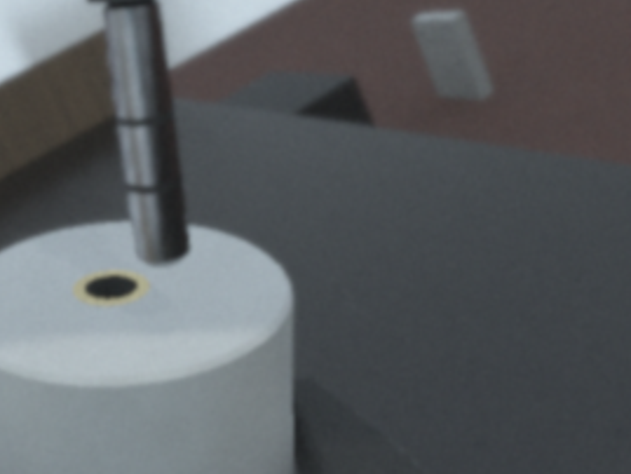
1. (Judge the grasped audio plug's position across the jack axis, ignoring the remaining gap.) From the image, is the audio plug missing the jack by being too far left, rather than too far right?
No
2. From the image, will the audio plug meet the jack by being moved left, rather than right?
Yes
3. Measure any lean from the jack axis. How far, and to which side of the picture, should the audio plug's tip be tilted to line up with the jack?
5° to the left
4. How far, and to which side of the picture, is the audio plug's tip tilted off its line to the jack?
5° to the right
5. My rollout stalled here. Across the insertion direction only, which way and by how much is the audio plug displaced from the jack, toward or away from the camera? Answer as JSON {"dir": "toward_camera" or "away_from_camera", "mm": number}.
{"dir": "toward_camera", "mm": 11.3}
